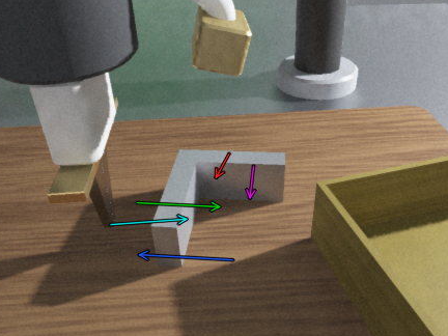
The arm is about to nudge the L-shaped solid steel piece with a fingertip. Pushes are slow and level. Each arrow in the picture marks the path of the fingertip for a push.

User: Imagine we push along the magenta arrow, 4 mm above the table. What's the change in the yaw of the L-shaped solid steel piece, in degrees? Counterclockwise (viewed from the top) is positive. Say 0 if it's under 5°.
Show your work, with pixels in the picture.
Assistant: The push goes from [253, 165] to [249, 197].
In the picture, it goes mostly down.
The center of mass is at [207, 190]. Projected to the push's height, it's at [208, 204].
The push's line passes right of the center of mass.
Pushing down, right of the center of mass, turns it clockwise.
Answer: -25
